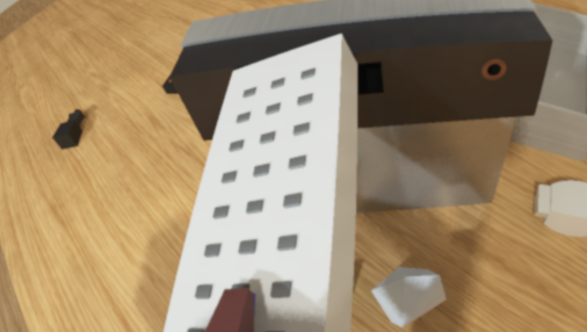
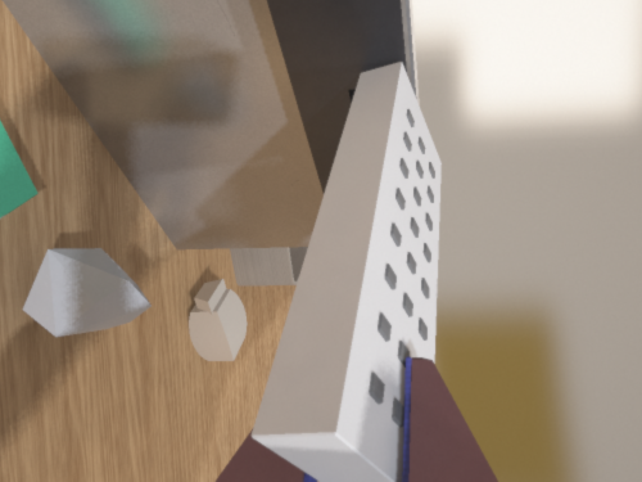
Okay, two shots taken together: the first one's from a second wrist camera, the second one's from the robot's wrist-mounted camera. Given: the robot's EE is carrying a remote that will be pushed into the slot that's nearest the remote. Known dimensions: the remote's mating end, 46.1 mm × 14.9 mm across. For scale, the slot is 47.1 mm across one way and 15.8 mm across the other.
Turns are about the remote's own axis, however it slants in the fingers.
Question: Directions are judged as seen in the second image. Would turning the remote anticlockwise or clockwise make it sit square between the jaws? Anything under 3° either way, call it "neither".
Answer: clockwise
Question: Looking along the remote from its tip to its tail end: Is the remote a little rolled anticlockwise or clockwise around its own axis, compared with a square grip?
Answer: clockwise
